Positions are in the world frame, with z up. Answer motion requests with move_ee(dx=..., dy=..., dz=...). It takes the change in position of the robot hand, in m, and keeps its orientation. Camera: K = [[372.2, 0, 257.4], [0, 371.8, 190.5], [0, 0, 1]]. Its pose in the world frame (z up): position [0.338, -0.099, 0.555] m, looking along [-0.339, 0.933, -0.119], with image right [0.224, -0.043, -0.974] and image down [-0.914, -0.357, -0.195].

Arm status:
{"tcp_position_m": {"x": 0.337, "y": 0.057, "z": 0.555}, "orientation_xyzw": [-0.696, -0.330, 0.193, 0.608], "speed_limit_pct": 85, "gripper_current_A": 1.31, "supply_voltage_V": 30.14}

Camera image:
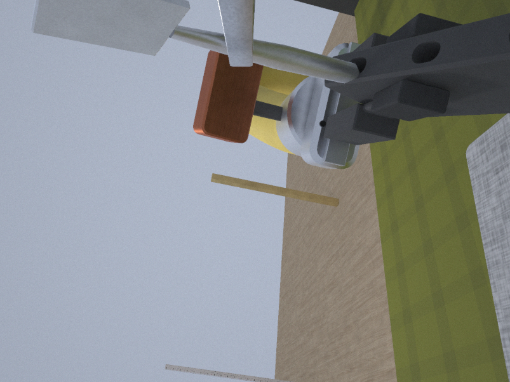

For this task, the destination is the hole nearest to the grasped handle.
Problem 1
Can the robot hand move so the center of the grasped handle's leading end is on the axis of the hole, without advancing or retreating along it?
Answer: move_ee(dx=0.004, dy=0.002, dz=0.000)

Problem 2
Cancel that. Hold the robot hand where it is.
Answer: move_ee(dx=0.000, dy=0.000, dz=0.000)
